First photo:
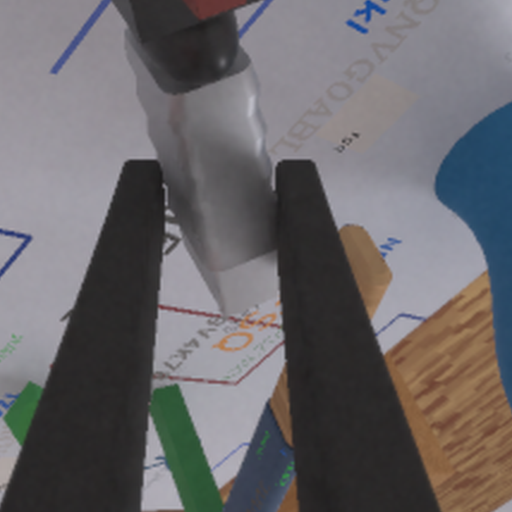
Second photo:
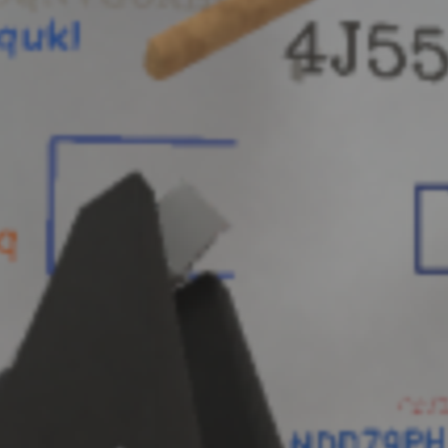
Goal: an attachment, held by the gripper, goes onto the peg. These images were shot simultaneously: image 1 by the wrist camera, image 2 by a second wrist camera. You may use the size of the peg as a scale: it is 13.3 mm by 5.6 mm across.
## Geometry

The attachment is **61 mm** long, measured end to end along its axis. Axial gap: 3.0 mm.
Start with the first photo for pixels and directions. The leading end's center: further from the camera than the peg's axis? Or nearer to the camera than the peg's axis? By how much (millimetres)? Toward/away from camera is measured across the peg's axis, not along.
nearer, 16.2 mm
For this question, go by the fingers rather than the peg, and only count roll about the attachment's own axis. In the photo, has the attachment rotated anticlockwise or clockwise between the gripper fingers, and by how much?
It has rotated 23° anticlockwise between the fingers.
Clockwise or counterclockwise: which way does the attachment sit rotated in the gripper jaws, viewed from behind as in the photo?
Counterclockwise
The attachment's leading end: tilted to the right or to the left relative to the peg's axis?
right
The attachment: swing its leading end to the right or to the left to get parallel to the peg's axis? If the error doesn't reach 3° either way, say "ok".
left
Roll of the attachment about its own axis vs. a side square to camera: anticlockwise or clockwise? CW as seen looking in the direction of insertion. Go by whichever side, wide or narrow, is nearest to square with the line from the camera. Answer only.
anticlockwise
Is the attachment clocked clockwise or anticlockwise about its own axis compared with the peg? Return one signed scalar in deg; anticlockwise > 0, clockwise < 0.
2
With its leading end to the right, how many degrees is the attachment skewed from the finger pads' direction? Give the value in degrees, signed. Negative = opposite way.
9
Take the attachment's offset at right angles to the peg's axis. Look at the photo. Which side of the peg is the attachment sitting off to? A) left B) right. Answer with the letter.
A
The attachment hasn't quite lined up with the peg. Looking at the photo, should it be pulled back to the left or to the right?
It should be pulled back to the right.
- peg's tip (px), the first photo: (367, 249)
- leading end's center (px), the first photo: (233, 267)
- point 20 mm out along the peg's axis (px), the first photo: (405, 166)
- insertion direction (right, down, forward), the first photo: [-0.16, 0.66, 0.73]
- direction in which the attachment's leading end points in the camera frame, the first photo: [0.16, 0.71, 0.68]
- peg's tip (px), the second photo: (148, 64)
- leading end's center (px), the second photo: (209, 201)
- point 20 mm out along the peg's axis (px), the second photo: (44, 123)
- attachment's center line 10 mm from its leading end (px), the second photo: (167, 245)
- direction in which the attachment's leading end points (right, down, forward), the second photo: [0.69, -0.72, -0.07]
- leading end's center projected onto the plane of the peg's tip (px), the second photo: (224, 192)
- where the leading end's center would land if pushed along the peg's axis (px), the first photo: (230, 278)
